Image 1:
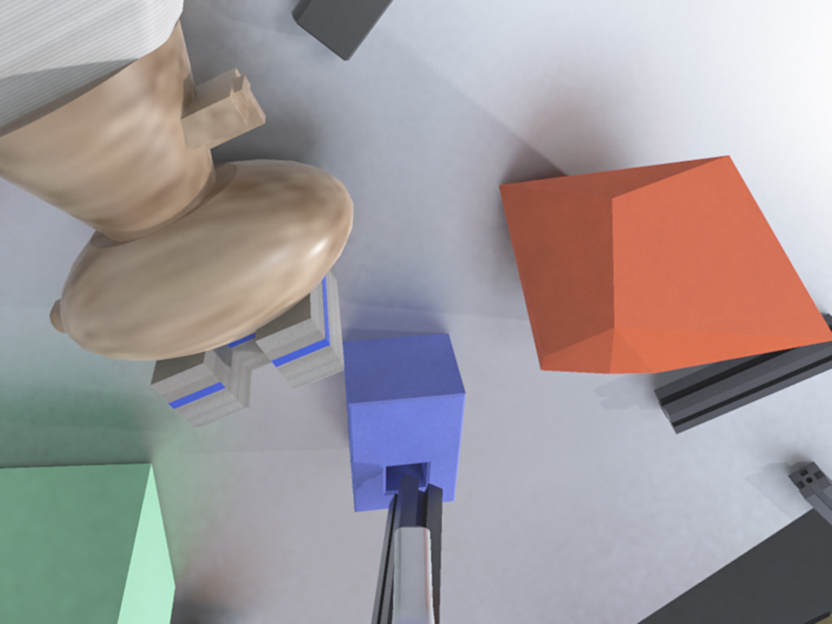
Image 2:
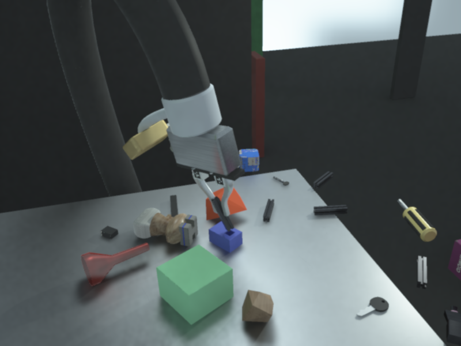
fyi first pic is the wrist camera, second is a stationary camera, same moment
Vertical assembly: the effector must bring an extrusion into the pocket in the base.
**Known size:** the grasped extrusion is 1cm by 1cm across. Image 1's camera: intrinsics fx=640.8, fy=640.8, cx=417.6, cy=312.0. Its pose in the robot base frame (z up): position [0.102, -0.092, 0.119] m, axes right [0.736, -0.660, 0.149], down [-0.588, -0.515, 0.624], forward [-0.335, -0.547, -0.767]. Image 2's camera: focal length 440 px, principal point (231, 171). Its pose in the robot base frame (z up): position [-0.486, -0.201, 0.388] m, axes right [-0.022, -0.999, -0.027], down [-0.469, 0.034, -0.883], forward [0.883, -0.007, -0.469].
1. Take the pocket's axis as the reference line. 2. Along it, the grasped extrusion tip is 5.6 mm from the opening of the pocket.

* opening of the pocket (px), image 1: (406, 478)
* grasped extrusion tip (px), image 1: (415, 496)
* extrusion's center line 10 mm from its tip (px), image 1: (413, 522)
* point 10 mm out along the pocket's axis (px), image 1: (412, 513)
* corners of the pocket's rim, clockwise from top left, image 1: (385, 468), (427, 463), (426, 489), (385, 493)
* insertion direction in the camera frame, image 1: [-0.15, -0.62, 0.77]
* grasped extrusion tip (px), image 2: (230, 228)
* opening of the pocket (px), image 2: (229, 232)
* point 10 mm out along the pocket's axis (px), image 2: (229, 226)
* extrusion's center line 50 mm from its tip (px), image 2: (215, 199)
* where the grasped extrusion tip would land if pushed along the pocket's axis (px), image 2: (230, 232)
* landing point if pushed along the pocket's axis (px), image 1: (412, 477)

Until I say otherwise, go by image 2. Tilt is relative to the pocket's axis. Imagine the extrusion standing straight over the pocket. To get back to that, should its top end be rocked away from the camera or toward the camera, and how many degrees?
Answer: Toward the camera, 5.3 degrees.

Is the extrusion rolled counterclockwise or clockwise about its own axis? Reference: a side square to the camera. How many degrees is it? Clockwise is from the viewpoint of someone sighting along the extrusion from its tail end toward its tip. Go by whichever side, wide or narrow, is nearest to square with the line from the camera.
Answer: Unclear from this view: somewhere between 1.0 degrees clockwise and 54.0 degrees counterclockwise. I'd look again from closer, or from another side.

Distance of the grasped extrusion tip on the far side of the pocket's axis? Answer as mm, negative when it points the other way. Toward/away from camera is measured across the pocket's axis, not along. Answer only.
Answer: 1.2

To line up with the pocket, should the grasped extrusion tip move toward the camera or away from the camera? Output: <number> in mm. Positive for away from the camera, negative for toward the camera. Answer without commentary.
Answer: -1.2

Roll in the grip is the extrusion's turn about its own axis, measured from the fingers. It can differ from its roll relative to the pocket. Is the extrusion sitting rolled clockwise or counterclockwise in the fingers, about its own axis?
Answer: clockwise

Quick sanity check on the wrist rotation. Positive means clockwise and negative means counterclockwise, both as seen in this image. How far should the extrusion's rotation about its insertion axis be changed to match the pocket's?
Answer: -23.4°

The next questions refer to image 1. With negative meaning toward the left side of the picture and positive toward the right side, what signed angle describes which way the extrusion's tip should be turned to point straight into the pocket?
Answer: -9.1°
